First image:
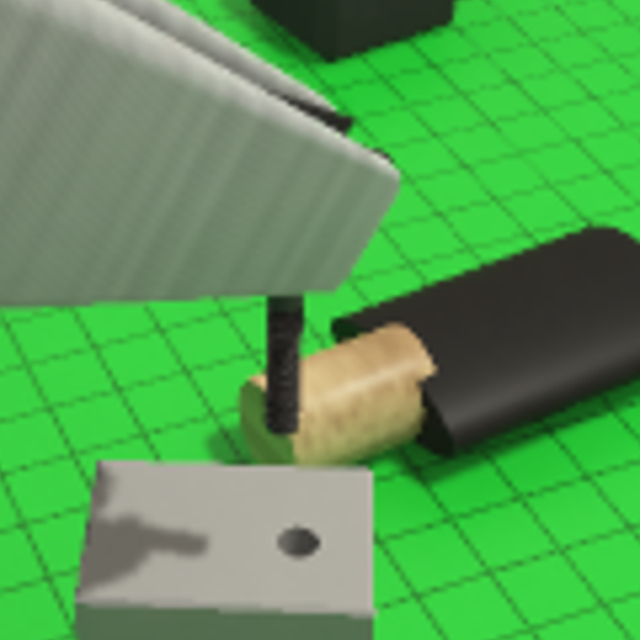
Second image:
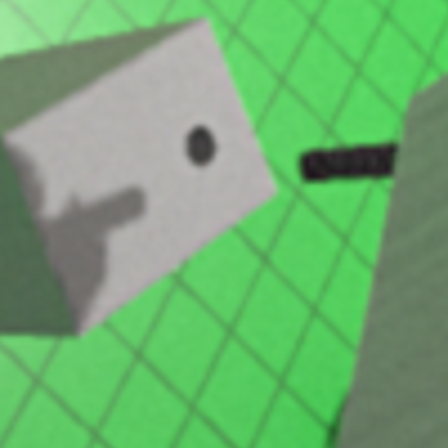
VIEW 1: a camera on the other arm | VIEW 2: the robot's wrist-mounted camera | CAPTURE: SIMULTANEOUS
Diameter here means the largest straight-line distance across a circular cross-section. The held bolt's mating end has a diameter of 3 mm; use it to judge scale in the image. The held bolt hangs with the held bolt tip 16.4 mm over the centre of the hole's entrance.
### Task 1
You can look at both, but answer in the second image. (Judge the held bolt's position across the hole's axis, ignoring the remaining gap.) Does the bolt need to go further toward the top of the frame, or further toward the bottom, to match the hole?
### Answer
Further toward the top
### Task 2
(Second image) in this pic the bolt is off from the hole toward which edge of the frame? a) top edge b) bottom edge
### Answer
b
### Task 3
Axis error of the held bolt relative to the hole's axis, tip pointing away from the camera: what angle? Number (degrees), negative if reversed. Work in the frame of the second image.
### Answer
0
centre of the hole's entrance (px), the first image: [298, 542]
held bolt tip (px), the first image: [282, 425]
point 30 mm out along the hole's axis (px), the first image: [307, 282]
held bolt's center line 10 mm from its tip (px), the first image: [284, 333]
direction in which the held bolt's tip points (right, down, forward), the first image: [0.01, 0.73, 0.68]
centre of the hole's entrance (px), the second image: [200, 146]
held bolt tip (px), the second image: [308, 166]
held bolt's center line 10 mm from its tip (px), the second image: [385, 160]
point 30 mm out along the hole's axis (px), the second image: [417, 123]
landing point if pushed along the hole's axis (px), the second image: [197, 175]
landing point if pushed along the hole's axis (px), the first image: [279, 558]
